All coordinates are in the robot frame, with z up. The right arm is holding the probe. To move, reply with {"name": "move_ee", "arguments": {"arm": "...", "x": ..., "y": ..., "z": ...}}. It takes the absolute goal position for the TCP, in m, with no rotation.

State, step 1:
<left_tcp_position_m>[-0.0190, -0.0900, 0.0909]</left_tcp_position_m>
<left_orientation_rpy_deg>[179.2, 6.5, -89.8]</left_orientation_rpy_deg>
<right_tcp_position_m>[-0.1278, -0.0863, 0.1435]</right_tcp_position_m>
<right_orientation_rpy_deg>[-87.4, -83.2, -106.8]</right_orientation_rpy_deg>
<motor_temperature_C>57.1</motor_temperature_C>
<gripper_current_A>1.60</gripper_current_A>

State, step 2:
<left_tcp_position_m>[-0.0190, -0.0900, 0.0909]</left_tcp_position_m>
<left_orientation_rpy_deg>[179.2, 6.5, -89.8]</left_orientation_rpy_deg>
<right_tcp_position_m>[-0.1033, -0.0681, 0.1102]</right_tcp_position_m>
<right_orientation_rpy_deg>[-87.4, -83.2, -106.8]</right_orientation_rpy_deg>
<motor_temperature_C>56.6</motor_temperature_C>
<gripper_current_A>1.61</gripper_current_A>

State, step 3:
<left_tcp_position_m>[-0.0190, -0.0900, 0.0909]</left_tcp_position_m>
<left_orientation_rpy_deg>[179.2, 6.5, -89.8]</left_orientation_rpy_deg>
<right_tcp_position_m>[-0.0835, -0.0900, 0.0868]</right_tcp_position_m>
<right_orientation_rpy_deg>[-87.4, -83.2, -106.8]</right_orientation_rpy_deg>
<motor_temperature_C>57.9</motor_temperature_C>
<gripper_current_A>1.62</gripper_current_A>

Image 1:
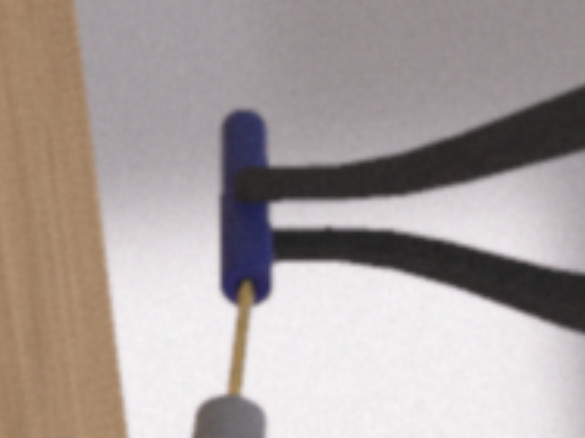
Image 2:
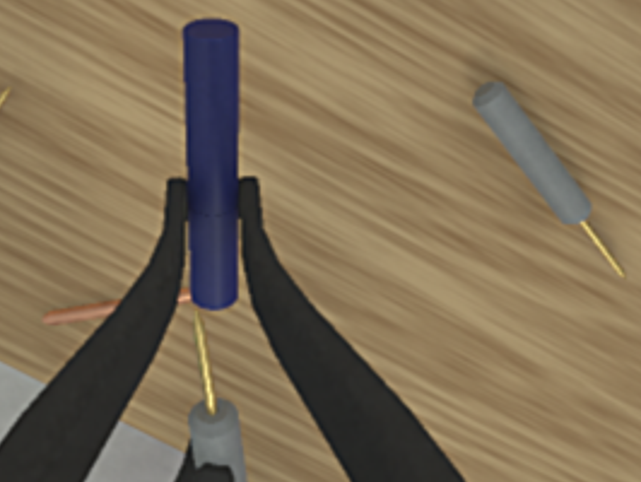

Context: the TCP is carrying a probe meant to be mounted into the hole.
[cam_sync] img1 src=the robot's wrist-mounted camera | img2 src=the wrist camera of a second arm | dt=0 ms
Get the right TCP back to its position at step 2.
{"name": "move_ee", "arguments": {"arm": "right", "x": -0.1033, "y": -0.0681, "z": 0.1102}}
